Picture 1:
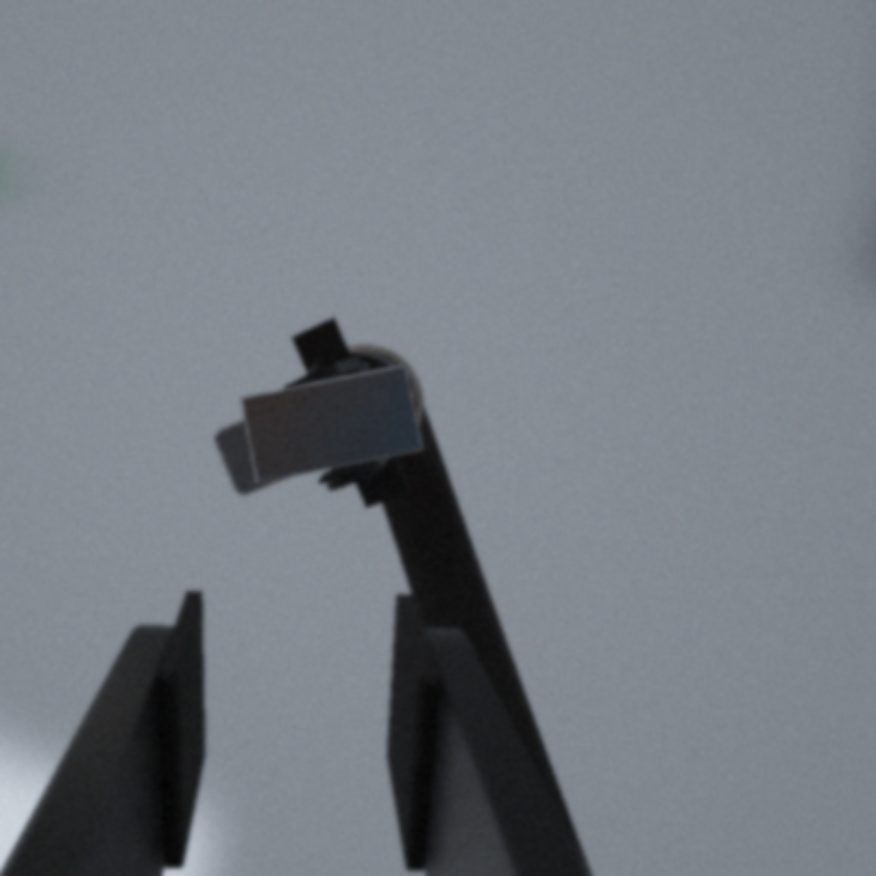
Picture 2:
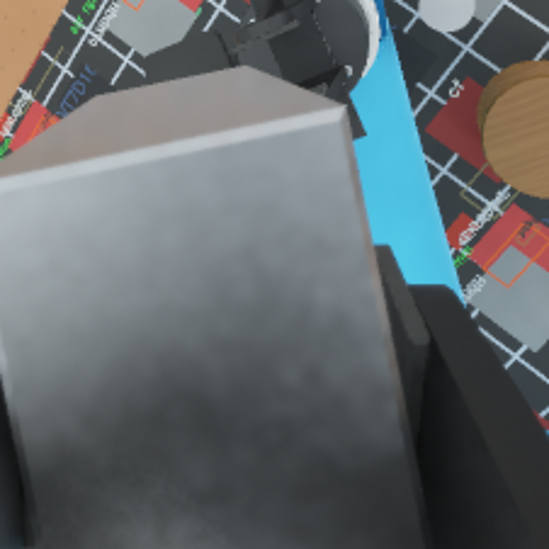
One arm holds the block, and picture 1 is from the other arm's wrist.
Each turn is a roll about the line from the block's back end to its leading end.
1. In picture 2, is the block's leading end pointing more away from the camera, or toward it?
away
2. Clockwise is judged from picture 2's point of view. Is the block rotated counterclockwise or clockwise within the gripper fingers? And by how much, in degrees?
counterclockwise, 12 degrees
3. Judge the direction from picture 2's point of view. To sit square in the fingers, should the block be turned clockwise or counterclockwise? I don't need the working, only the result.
clockwise
